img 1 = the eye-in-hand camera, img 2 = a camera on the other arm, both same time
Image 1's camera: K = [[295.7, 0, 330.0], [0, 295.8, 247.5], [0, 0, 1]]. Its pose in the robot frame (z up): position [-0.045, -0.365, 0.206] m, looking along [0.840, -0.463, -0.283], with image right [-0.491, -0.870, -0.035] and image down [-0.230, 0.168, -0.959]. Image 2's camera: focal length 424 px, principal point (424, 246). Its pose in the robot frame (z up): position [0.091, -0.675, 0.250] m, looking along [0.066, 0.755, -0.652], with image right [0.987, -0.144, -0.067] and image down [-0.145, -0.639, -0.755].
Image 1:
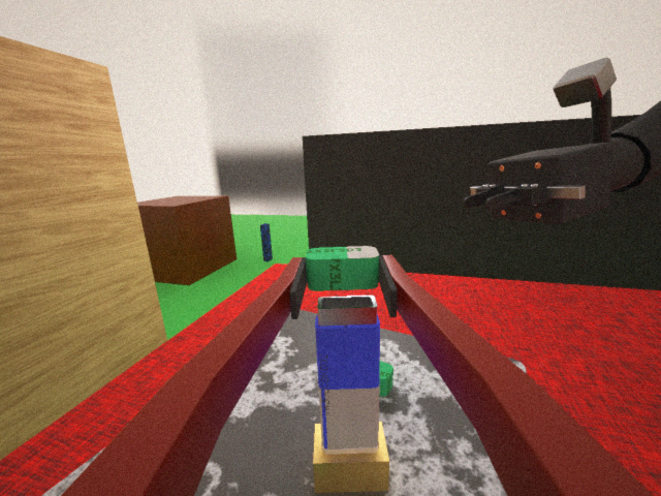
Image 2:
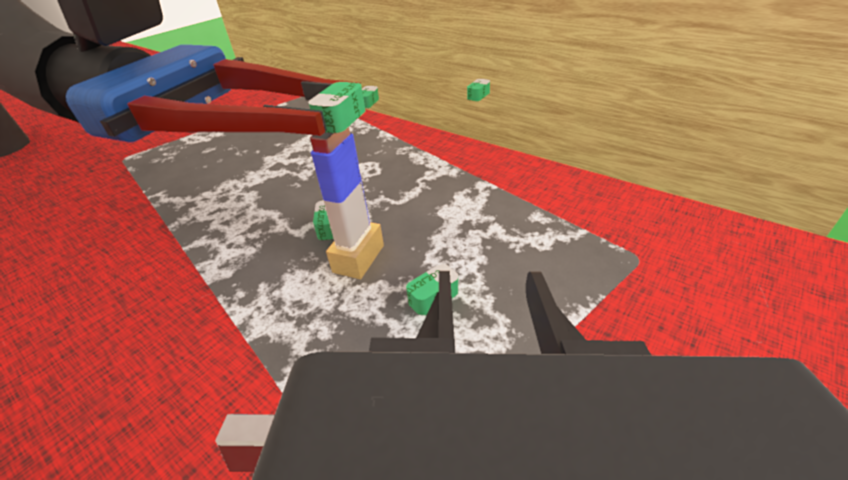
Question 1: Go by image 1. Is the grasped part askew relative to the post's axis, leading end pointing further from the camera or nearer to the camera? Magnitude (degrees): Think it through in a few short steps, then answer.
If it were straight, the grasped part would be seen about 67° from end-on
It's seen about 67° from end-on
Its upper end leans 67 - 67 = 0°
=> 0 degrees
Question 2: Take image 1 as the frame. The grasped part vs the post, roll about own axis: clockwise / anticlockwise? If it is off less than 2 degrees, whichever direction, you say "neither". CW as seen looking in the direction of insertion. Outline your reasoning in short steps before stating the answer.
Across its leading end, its midline runs from (308, 283) to (377, 281)
Matched to the post, that would run from (308, 283) to (377, 281)
So it's rolled about 0°
=> neither
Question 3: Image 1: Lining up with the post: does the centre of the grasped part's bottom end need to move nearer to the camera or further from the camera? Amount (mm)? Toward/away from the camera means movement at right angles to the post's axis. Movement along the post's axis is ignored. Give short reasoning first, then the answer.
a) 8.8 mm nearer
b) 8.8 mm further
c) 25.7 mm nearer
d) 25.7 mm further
Image 1: leading end at (342, 282), post at (346, 301)
Image 2: leading end at (341, 119), post at (329, 129)
Let g be the gap along the axis, d the offset away from image 1's camera, and s the offset to the right in image 1
s ≈ -1.7 mm
In image 1 it looks 9.4 mm out along the axis: 0.89 g + 0.45 d = 9.4
In image 2 it looks 7.9 mm across the axis (right is positive): 0.78 d - 0.62 s = 7.9
Solving: g = 6.1 mm, d = 8.8 mm
=> a
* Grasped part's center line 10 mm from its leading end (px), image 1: (342, 263)
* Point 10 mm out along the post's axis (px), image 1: (346, 282)
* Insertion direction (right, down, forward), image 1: [0.04, 0.96, 0.28]
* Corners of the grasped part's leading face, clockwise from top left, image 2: (311, 131), (341, 106), (368, 109), (340, 134)
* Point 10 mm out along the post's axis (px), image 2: (325, 112)
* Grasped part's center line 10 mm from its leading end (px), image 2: (337, 103)
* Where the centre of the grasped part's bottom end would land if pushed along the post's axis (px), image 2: (343, 129)
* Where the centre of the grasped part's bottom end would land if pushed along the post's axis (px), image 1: (342, 293)
